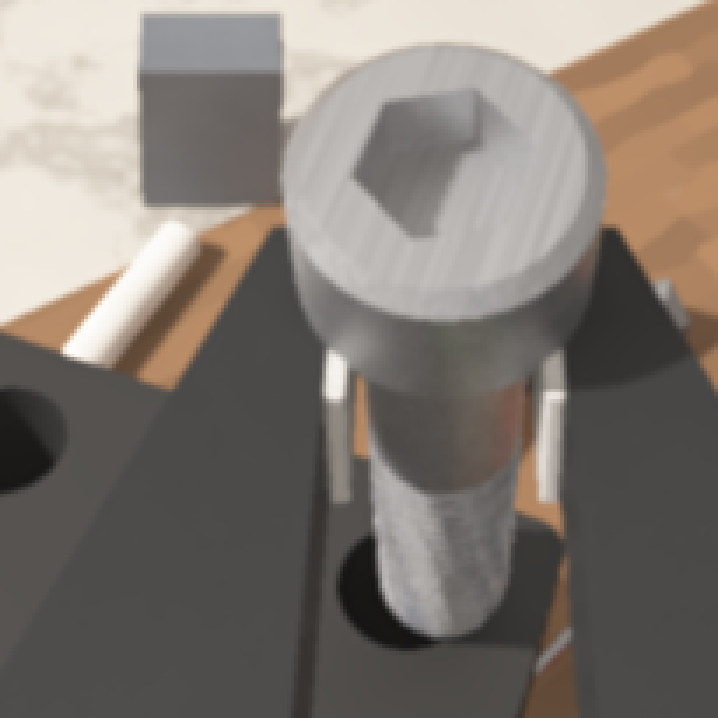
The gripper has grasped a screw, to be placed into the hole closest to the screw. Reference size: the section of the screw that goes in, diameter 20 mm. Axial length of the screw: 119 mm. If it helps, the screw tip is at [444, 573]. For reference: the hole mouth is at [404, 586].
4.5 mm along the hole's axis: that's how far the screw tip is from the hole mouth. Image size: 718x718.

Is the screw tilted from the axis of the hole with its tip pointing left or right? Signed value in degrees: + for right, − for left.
+3
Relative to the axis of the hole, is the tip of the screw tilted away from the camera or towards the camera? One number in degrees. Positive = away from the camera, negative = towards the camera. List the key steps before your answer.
If it were straight, the screw would be seen about 32° from end-on
It's seen about 18° from end-on
Its back end leans 32 - 18 = 14° towards the camera, so its tip points away from the camera
Answer: +14
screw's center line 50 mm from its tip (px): [444, 447]
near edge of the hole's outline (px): [393, 649]
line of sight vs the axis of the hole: 31 degrees
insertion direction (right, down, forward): [-0.10, 0.79, 0.60]
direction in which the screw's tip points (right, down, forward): [0.00, 0.63, 0.78]
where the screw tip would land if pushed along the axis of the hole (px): [442, 589]
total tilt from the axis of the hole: 15 degrees
